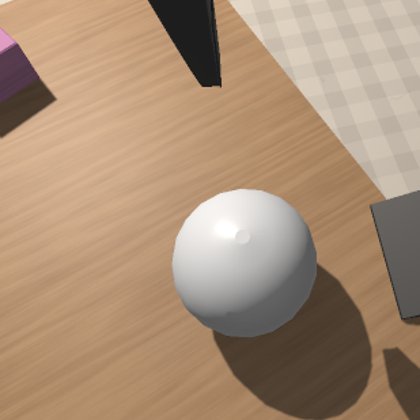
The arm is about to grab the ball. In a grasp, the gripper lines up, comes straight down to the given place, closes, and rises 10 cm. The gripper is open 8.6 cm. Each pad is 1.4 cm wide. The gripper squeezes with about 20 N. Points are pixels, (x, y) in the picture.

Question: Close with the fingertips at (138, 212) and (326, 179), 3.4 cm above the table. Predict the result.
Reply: It slips out as the fingers close.
